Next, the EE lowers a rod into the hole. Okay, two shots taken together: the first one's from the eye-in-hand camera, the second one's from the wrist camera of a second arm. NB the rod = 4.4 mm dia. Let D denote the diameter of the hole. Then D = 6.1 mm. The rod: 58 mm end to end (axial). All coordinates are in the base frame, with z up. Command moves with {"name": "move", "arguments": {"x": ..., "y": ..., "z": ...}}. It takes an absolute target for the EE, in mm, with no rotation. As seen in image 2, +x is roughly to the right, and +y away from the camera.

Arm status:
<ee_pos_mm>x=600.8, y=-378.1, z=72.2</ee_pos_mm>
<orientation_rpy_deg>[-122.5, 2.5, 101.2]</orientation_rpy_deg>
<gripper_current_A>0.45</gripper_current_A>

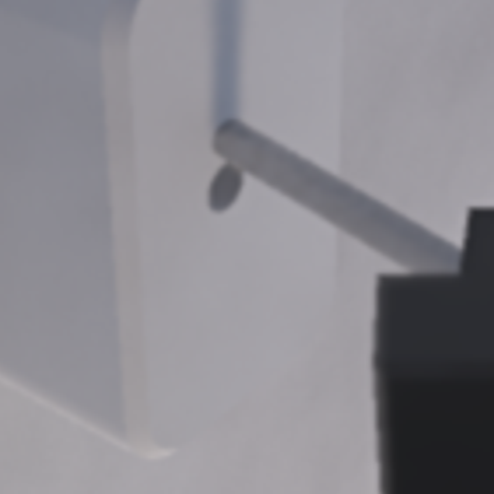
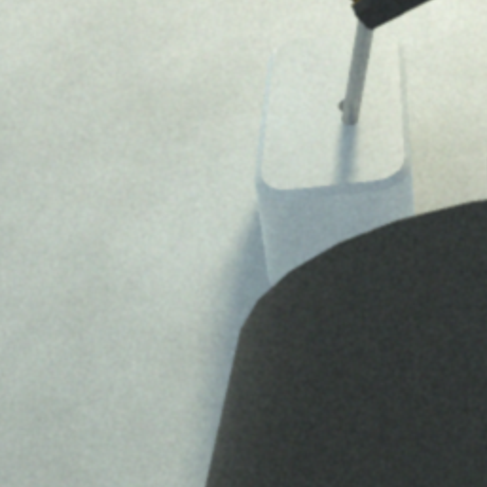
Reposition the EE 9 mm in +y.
{"name": "move", "arguments": {"x": 600.8, "y": -369.1, "z": 72.2}}
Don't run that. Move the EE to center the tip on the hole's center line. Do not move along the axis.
{"name": "move", "arguments": {"x": 600.6, "y": -371.6, "z": 72.2}}
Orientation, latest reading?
[-122.5, 2.5, 101.2]
